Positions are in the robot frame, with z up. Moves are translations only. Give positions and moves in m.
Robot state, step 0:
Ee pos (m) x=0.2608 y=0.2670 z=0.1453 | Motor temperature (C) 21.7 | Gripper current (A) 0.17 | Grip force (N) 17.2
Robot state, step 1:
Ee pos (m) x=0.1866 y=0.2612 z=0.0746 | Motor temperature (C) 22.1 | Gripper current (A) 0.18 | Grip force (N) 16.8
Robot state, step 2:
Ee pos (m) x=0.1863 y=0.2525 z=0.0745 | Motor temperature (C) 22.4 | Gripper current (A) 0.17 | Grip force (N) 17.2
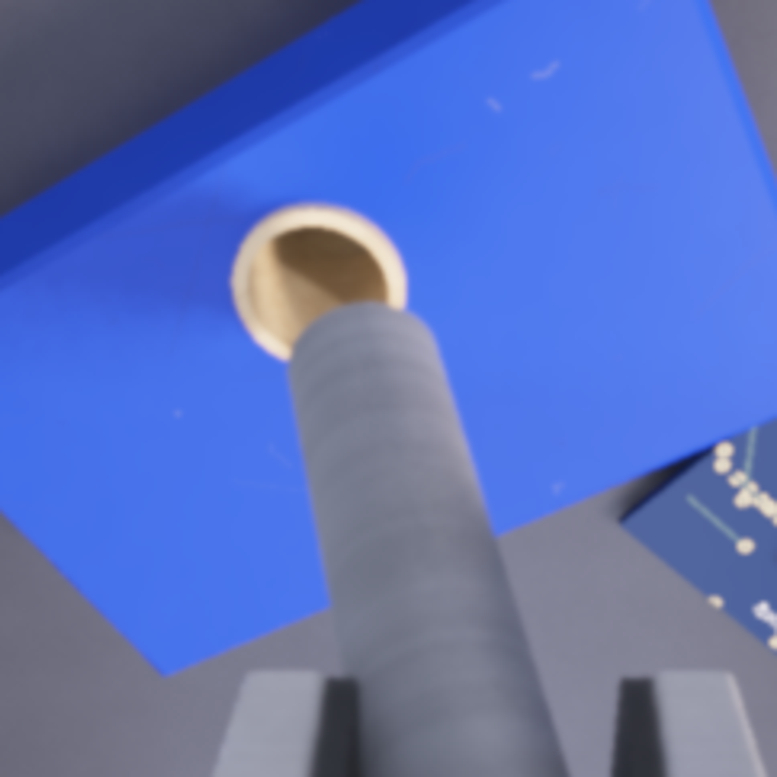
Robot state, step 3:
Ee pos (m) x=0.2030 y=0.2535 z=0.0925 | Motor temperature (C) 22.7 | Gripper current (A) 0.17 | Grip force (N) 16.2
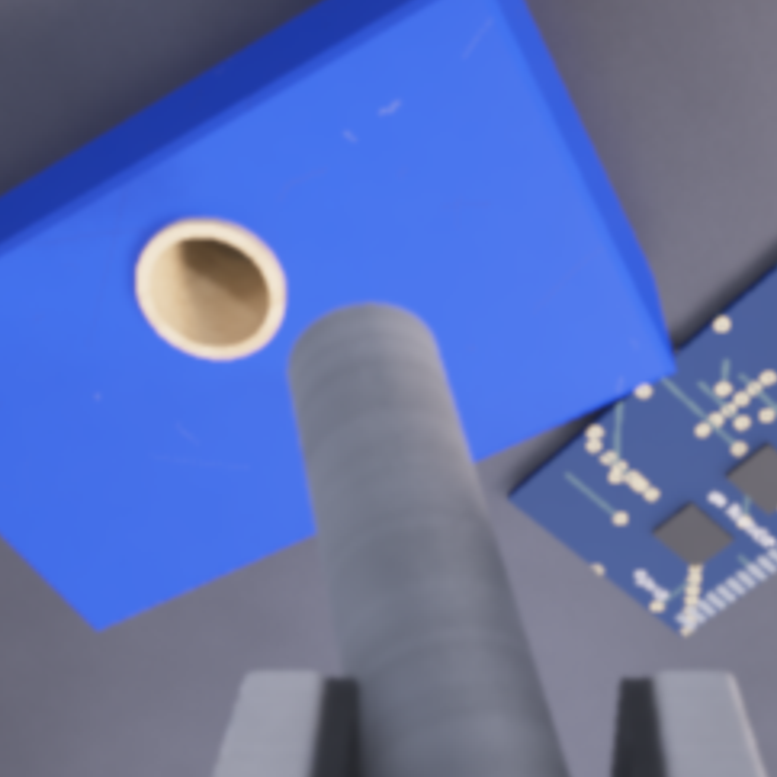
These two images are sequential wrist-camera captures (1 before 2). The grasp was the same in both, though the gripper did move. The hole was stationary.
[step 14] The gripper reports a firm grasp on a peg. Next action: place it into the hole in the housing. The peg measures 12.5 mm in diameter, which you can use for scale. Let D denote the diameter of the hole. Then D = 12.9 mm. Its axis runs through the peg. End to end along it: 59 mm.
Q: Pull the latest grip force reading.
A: 16.2 N
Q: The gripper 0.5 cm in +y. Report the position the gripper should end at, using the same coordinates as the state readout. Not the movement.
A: x=0.2030 y=0.2585 z=0.0925
